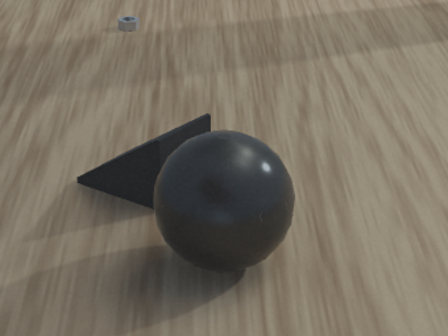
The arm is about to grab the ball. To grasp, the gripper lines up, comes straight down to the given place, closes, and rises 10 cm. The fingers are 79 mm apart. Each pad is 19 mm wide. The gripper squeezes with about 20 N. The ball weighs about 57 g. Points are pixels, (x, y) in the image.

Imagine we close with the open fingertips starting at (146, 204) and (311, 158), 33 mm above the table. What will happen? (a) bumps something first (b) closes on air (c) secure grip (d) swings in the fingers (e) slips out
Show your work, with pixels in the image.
Way in: clear.
The fingers overlap it by 24 mm from their tips.
Width at the pads: 55 mm
Once gripped, the pads press on it about 10° from head-on.
Weight: about 57 g
Center of mass: (224, 201), 6 mm horizontally from the middle of where it's gripped
The pads can hold that.
Answer: c
